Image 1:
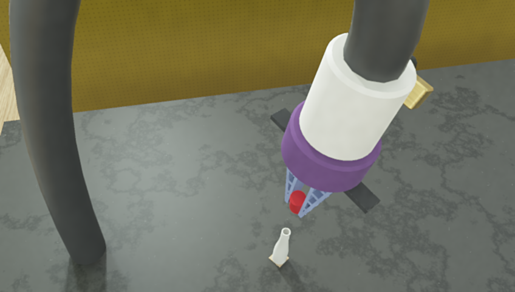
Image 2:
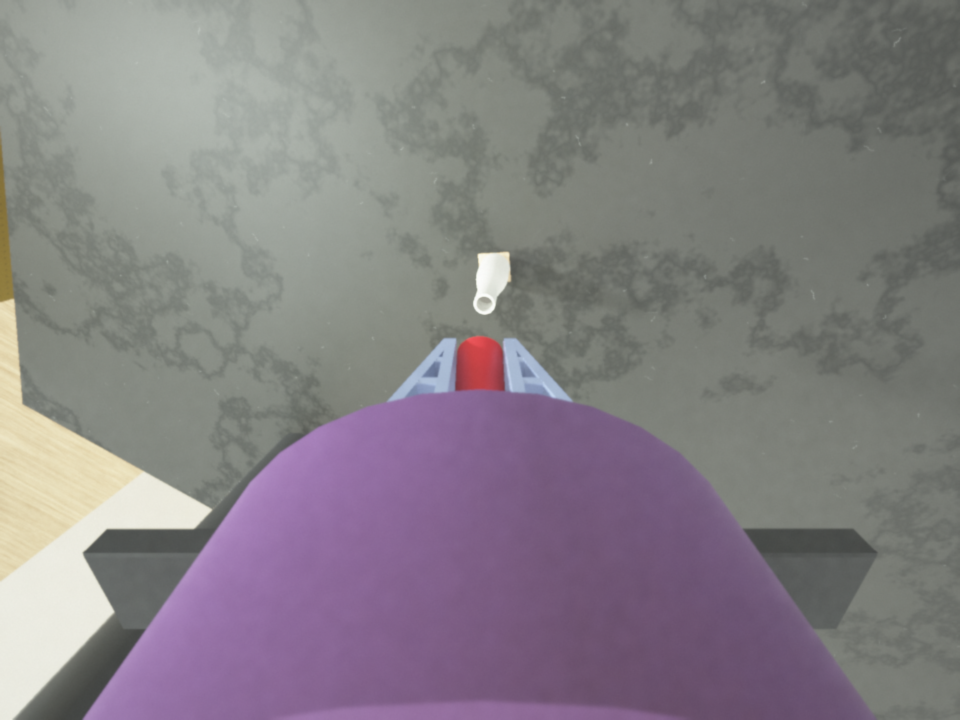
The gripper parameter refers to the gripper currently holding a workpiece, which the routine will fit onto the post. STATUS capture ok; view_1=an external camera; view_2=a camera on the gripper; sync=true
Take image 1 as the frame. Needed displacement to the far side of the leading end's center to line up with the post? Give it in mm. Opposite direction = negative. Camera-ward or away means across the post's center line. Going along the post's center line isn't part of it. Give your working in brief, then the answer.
Image 1: leading end at (297, 206), post at (286, 231)
Image 2: leading end at (480, 353), post at (484, 304)
Let g be the gap along the axis, d the offset away from image 1's camera, and s the offset to the right in image 1
s ≈ 4.5 mm
In image 1 it looks 29.4 mm out along the axis: 0.52 g + 0.86 d - 0.01 s = 29.4
In image 2 it looks 18.0 mm out along the axis: 0.35 g - 0.63 d - 0.7 s = 18.0
Solving: g = 58.4 mm, d = -1.1 mm
Answer: 1.1
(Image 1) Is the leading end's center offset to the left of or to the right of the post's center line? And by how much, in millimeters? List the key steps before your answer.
Leading end at (297, 206), post at (286, 231)
Gap along the axis ≈ 58.6 mm
Pushed straight on, it lands at (289, 233)
Its miss has a component of 3.8 px right
Scale that way ≈ 0.84 px/mm
Offset = 3.8 / 0.84 = 4.5 mm
Answer: 4.5 mm right
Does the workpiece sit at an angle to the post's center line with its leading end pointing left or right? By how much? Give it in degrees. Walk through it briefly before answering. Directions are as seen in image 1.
Leading end at (297, 206)
20 mm back along its center line: (297, 200)
If it were straight, that would be at (300, 196)
The difference has a component of 1.2 px left
At about 0.95 px/mm, that's 1.2 / 0.95 = 1.3 mm
Its rear end leans asin(1.3 / 20) = 4° that way, so its leading end points right
Answer: 4 degrees right
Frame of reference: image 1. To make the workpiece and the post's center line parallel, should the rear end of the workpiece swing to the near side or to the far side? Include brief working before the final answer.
If it were straight, the workpiece would be seen about 34° from end-on
It's seen about 18° from end-on
Its rear end leans 34 - 18 = 16° to the near side, so its leading end points to the far side
Answer: Far side
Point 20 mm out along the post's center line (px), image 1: (288, 222)
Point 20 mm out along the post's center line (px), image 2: (479, 318)
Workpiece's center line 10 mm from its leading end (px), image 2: (480, 372)
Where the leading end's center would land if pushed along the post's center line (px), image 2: (493, 301)
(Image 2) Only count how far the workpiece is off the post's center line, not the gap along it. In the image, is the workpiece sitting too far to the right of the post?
Yes
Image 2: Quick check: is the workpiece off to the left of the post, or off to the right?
It's off to the right.
